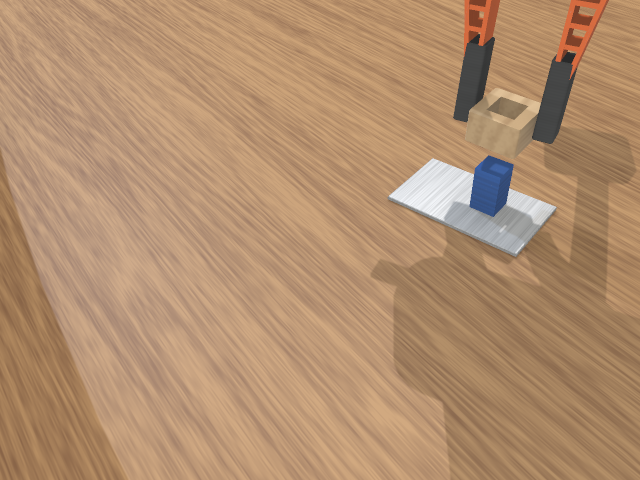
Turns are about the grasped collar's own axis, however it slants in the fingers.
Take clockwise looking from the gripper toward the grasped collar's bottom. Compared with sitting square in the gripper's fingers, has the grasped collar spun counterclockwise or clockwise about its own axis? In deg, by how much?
Clockwise, 10 degrees
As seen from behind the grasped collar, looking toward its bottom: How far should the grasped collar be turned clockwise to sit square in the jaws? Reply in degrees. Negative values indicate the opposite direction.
-10
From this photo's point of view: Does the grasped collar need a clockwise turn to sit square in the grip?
No
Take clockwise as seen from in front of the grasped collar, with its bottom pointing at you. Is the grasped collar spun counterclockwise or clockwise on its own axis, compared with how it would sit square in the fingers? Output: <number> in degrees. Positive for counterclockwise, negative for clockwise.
10
